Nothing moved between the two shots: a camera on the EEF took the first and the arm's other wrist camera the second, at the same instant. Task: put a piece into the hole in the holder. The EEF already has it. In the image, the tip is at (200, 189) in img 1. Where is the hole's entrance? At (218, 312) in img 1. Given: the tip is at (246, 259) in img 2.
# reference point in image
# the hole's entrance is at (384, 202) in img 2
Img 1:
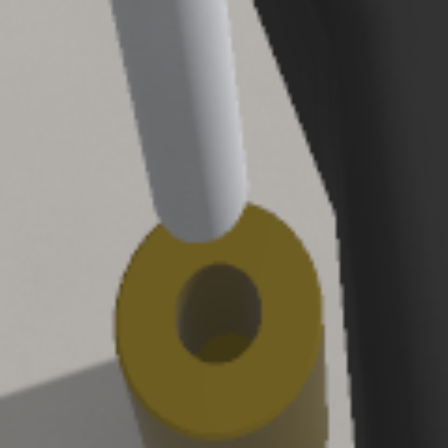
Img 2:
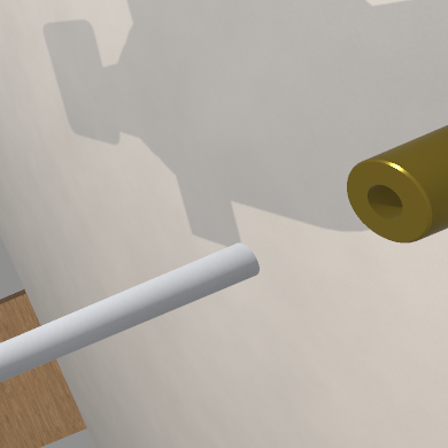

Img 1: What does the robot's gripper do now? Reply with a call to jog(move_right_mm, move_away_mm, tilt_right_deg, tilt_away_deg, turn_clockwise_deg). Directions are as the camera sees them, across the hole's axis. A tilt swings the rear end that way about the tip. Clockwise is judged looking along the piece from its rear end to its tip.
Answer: jog(-0.2, 0.0, 0, 0, 0)
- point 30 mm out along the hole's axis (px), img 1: (198, 193)
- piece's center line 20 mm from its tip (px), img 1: (183, 90)
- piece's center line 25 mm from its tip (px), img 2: (137, 305)
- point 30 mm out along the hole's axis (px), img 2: (250, 258)
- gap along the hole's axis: 30.8 mm
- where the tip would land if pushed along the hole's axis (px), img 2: (384, 201)
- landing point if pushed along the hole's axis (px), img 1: (220, 312)
